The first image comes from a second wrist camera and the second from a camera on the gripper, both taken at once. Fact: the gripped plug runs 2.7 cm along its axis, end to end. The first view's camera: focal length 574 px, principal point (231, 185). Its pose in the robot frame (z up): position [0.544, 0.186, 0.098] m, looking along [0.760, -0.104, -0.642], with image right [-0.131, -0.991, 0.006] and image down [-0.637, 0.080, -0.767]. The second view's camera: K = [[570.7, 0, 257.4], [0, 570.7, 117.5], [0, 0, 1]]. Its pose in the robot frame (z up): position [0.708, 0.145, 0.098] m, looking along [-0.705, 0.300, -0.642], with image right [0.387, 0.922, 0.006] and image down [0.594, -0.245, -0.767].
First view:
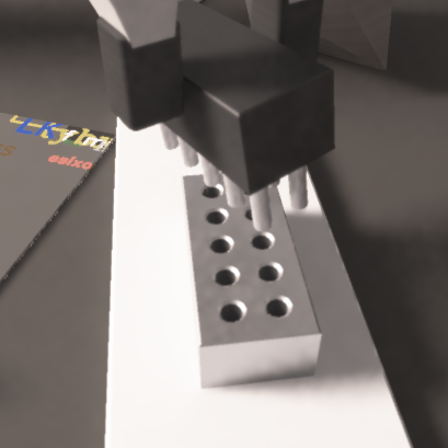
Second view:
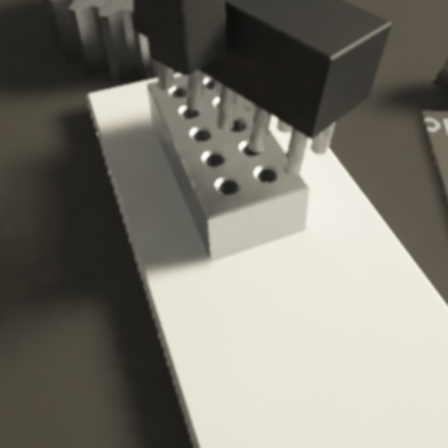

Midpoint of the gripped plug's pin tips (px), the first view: (230, 172)
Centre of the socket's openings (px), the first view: (241, 242)
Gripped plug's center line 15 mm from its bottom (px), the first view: (219, 106)
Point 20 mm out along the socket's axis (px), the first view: (243, 160)
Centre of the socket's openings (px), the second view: (219, 129)
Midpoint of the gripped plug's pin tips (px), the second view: (238, 116)
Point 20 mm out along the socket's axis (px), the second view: (215, 49)
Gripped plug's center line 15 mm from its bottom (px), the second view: (248, 48)
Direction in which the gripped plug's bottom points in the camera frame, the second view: [-0.13, 0.78, 0.61]
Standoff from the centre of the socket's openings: 10 mm
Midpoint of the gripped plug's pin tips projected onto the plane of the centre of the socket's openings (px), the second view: (239, 155)
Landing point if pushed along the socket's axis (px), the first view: (229, 211)
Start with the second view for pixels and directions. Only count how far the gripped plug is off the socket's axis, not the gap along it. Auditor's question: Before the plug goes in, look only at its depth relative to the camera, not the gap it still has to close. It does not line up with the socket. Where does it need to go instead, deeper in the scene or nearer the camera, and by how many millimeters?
Deeper in the scene, 8 mm
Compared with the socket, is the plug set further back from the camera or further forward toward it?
Further forward
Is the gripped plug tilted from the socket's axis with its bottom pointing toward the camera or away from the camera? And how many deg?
Toward, 2 deg
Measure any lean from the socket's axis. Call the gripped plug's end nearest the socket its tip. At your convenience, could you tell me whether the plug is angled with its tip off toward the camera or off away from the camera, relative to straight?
Toward
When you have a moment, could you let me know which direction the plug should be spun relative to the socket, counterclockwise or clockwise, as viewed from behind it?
Clockwise
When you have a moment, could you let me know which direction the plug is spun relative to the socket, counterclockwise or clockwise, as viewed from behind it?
Counterclockwise
